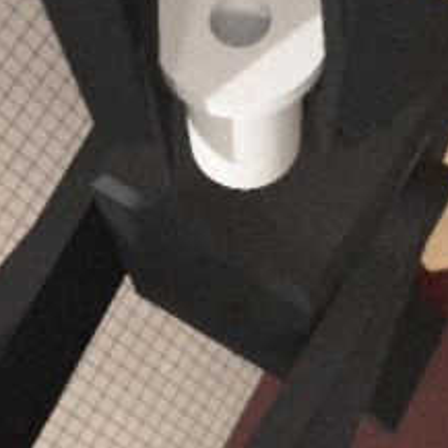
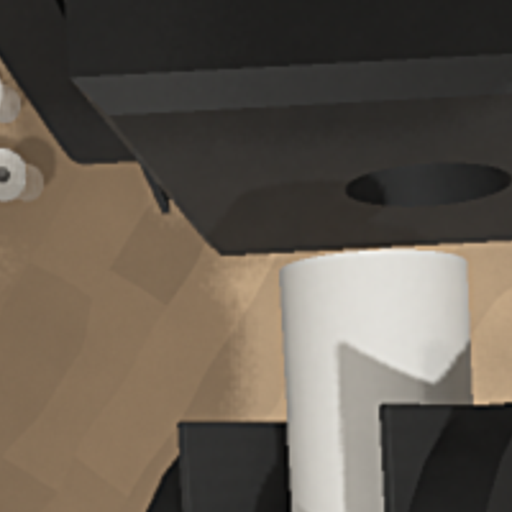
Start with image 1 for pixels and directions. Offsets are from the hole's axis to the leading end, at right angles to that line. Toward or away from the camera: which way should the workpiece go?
Away from the camera
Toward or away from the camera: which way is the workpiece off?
Toward the camera
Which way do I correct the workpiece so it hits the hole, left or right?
right
